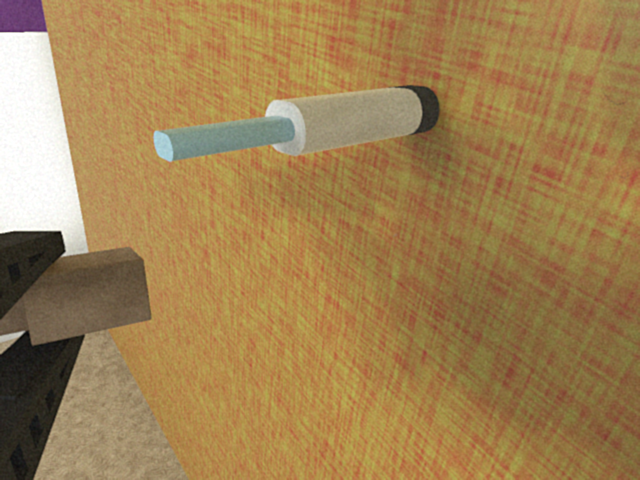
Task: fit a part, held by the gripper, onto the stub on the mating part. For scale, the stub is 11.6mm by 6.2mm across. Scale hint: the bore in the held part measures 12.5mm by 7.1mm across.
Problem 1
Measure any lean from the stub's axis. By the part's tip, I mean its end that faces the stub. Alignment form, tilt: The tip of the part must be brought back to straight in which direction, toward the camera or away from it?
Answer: The tip must be brought back 6° away from the camera.
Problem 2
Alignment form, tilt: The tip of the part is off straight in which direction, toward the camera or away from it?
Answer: The tip is off straight by 6° toward the camera.
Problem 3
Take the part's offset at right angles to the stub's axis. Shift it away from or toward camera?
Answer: Toward
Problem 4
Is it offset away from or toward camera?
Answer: Away
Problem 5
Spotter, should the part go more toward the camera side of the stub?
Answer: Yes
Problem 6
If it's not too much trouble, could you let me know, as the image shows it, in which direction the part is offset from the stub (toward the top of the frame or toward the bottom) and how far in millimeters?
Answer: Toward the bottom of the frame, 28.8 mm
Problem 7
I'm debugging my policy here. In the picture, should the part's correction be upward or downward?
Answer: Upward
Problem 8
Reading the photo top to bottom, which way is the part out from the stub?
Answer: Toward the bottom
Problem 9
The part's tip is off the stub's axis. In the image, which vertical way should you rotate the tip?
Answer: Up
